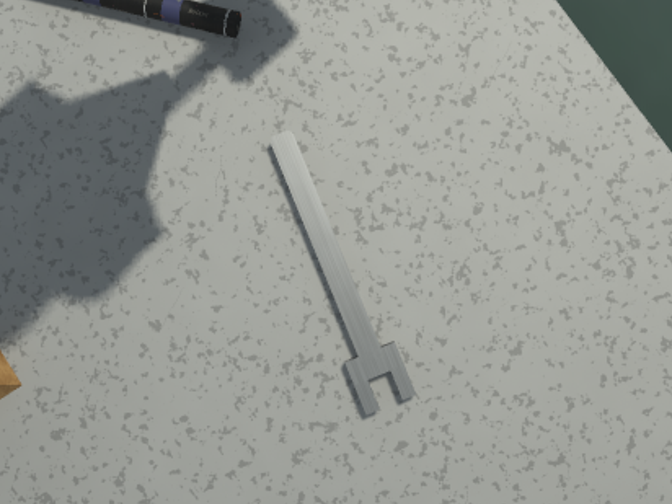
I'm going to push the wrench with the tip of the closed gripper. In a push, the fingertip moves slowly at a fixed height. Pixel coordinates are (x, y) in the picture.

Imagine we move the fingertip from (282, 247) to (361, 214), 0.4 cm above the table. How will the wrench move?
It slides, and turns clockwise by about 30° (seen from above).
